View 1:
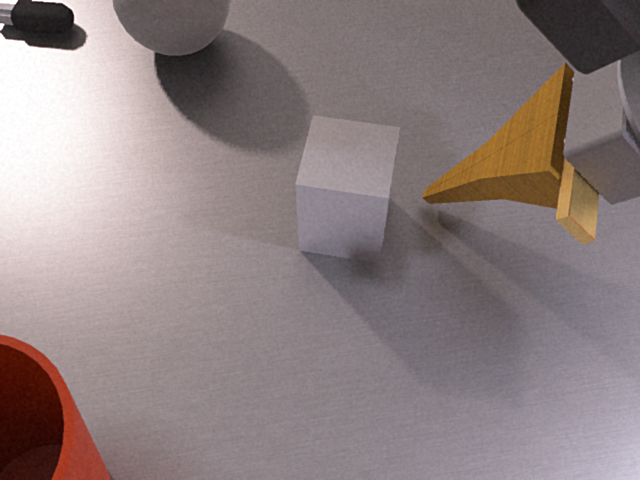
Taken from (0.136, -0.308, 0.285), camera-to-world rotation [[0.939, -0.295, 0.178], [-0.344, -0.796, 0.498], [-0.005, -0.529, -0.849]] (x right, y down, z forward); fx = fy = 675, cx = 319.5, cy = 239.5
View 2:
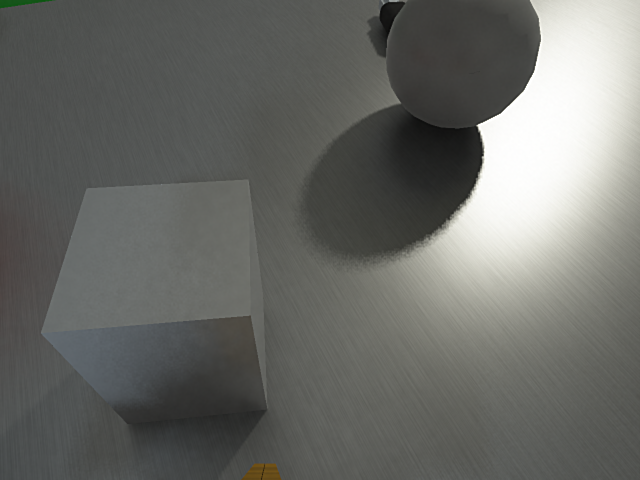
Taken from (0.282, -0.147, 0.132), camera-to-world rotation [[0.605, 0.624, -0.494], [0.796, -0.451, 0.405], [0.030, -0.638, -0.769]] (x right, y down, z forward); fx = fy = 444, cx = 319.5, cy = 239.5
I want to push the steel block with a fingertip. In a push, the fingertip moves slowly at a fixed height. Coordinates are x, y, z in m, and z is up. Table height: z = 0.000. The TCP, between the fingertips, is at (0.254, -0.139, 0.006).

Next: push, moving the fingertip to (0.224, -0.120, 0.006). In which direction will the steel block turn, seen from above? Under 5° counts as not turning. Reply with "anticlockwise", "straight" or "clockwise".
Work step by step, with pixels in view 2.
The push goes from (265, 472) to (264, 345).
In view 2, it goes mostly up.
The center of mass is at (184, 308). Projected to the push's height, it's at (198, 344).
The push's line passes right of the center of mass.
Pushing up, right of the center of mass, turns it counterclockwise.
Answer: anticlockwise

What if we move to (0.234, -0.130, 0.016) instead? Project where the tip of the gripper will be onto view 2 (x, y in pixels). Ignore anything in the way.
(250, 375)

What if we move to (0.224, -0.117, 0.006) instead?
(271, 340)
